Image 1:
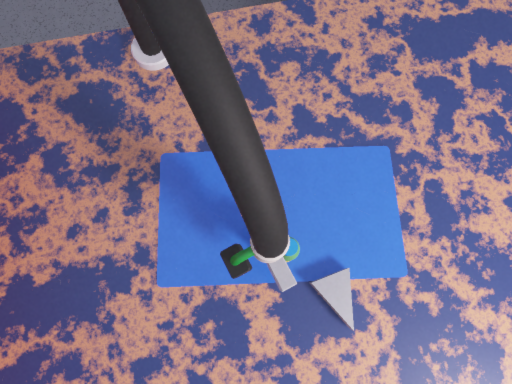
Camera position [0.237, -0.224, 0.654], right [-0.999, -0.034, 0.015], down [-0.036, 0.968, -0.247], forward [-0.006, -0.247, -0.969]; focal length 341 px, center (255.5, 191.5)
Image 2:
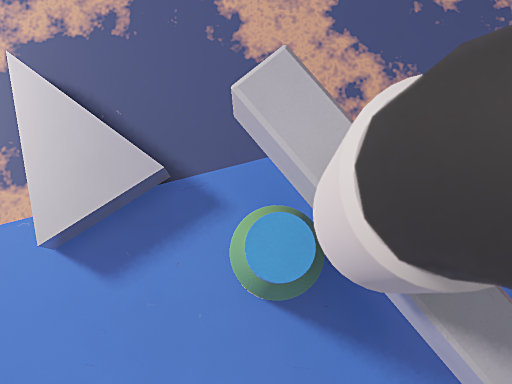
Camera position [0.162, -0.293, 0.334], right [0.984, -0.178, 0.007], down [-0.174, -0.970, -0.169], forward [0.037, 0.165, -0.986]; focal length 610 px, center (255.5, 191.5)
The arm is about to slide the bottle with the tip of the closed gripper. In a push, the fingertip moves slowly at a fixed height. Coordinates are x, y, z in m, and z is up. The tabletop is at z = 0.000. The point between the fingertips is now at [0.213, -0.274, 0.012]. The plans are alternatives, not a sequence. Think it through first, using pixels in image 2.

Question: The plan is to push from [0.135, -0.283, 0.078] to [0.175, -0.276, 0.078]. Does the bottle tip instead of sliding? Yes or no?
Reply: Center of mass: [275, 255]
Path: [183, 284] to [274, 251]
The push is 0.078 m up, and the edge of the base is 0.021 m past the center of mass.
Tipping takes table friction over about 0.3, and most tables have more.
Answer: Yes

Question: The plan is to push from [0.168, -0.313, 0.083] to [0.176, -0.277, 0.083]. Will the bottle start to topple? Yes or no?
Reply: Center of mass: [275, 255]
Path: [276, 342] to [279, 251]
The push is 0.083 m up, and the edge of the base is 0.021 m past the center of mass.
Tipping takes table friction over about 0.3, and most tables have more.
Answer: Yes
